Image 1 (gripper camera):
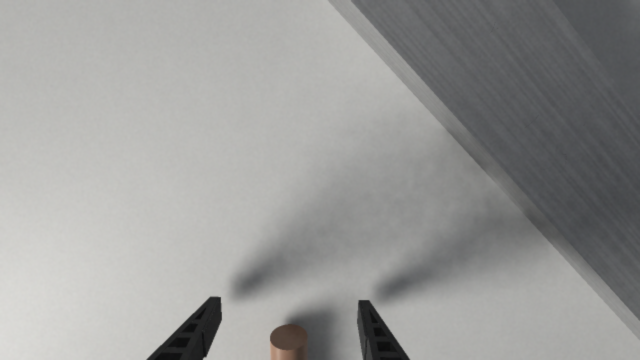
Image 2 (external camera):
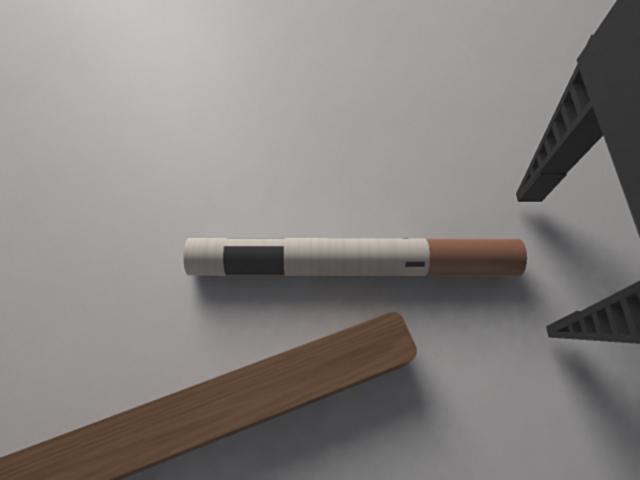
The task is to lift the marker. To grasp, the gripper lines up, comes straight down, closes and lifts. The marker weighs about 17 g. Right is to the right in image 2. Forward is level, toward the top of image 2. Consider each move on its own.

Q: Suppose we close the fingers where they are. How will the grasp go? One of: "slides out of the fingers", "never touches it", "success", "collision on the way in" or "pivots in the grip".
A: never touches it

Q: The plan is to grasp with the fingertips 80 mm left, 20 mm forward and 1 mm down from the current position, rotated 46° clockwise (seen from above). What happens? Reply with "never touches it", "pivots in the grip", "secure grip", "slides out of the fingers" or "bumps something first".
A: bumps something first

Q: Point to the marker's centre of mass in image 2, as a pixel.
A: (355, 257)

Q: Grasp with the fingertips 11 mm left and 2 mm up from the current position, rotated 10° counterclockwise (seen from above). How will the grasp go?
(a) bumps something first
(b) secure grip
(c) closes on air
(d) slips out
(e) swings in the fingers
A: b

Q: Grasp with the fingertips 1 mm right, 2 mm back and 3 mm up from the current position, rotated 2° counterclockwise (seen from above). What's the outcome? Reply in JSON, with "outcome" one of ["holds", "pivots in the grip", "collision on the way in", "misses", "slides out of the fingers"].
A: {"outcome": "misses"}

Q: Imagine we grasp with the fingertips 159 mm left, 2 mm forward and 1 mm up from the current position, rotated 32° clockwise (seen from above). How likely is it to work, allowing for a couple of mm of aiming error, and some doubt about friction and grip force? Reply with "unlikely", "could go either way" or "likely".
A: unlikely

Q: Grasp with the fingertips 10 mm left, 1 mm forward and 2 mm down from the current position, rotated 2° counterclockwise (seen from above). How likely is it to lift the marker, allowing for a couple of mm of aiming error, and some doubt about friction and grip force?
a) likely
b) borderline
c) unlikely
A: a

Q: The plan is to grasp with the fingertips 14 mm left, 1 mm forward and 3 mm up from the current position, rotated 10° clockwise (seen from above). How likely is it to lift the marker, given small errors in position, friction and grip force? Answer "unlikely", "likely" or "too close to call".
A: too close to call

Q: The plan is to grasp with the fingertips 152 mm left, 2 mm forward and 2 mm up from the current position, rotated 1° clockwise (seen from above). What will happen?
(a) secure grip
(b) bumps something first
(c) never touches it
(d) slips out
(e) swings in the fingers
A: a

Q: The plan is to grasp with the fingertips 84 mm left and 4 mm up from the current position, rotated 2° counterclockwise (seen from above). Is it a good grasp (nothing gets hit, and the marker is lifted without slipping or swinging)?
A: No
